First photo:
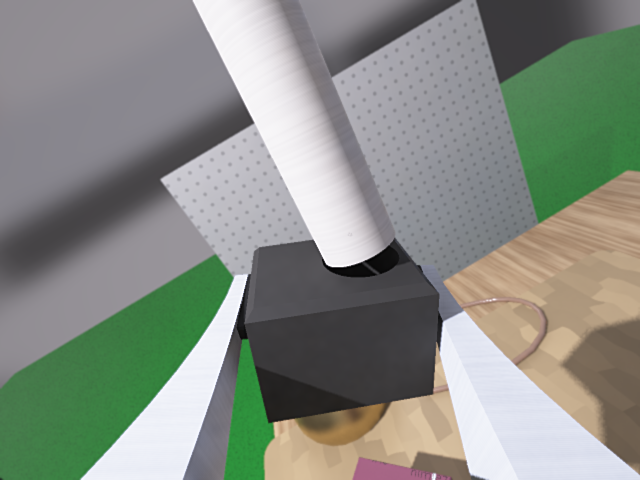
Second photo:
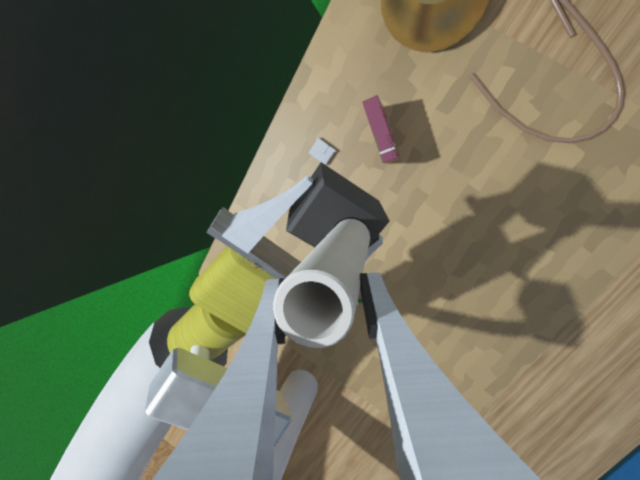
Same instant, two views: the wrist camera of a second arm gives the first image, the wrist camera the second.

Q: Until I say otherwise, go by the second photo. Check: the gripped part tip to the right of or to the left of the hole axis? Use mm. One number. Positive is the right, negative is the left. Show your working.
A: Tip at (350, 237), hole at (350, 234)
Gap along the axis ≈ 3.6 mm
Pushed straight in, it lands at (350, 234)
Its miss has a component of 0.2 px to the left
Scale that way ≈ 1.83 px/mm
Offset = 0.2 / 1.83 = 0.1 mm
Answer: -0.1
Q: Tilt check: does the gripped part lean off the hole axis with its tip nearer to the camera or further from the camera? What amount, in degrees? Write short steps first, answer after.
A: Tip at (350, 237)
50 mm back along its center line: (339, 259)
If it were straight, that would be at (364, 292)
The difference has a component of 33.4 px nearer to the camera
At about 2.09 px/mm, that's 33.4 / 2.09 = 16.0 mm
Its back end leans asin(16.0 / 50) = 19° that way, so its tip points further from the camera
Answer: 19° further
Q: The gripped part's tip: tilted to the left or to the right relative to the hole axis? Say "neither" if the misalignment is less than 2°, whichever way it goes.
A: right
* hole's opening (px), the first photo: (360, 257)
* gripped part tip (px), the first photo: (359, 245)
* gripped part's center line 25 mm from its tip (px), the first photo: (319, 159)
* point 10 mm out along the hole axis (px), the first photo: (358, 223)
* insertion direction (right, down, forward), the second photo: [-0.03, -0.45, 0.89]
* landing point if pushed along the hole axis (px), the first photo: (359, 257)
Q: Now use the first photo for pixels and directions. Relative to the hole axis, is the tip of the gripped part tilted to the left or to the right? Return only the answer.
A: right
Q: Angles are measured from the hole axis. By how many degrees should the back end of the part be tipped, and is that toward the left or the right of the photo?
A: 20°, toward the right.
